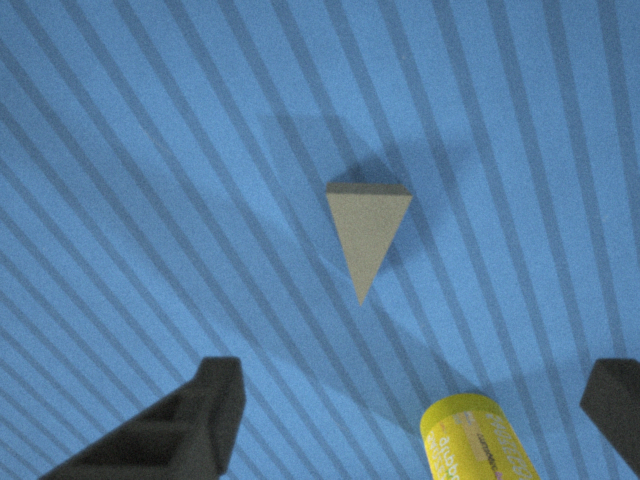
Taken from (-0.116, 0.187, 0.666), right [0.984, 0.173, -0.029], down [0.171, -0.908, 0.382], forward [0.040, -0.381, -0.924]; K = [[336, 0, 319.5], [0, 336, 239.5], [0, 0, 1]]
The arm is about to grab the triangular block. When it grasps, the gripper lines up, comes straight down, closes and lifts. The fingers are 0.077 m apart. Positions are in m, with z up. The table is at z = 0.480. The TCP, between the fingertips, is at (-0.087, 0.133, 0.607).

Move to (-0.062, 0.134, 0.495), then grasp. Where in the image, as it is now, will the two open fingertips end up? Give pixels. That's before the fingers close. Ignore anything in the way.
(338, 226) and (483, 225)

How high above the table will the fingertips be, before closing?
0.015 m

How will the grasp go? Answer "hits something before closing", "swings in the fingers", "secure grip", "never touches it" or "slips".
hits something before closing

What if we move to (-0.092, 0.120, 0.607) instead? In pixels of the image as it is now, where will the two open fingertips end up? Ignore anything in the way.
(219, 414) and (540, 418)

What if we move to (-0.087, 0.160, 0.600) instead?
(262, 263) and (624, 261)
